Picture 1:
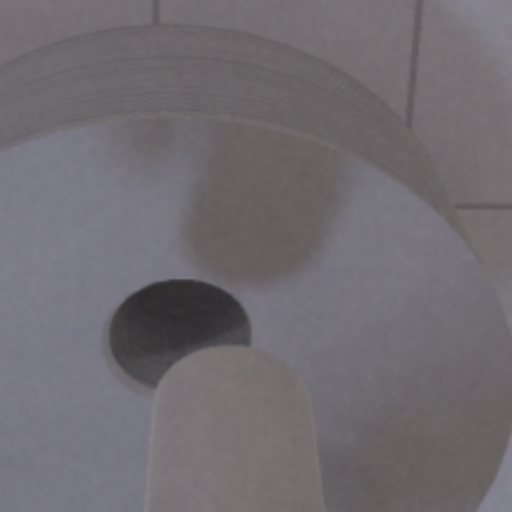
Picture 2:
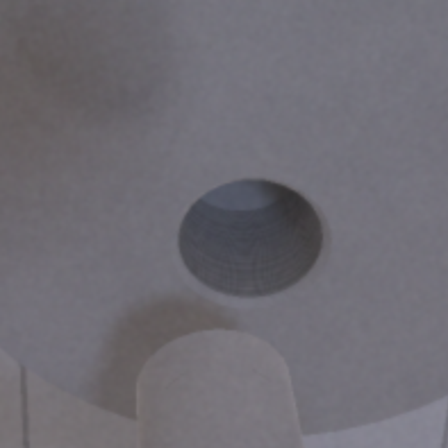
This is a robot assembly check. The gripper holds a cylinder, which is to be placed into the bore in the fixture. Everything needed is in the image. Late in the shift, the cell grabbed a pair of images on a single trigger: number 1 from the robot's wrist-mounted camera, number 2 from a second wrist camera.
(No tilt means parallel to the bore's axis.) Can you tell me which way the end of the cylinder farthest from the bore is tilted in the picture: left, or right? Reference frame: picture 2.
Right
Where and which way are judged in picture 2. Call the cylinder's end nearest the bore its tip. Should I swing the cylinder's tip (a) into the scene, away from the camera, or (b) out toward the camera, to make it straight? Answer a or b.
a
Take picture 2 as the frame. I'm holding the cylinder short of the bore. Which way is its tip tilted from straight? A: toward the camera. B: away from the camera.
A
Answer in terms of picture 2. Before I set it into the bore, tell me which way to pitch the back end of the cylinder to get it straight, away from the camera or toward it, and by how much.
Toward the camera by 3°
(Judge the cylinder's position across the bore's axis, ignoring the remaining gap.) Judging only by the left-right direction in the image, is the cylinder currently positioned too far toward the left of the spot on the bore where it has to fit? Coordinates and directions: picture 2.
Yes
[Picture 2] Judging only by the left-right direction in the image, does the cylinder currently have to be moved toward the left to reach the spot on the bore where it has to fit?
No
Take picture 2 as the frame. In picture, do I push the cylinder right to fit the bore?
Yes
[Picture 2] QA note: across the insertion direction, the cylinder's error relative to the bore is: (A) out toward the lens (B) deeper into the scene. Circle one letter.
B
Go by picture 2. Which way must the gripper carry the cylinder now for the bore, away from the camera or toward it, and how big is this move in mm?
Toward the camera, 6 mm.
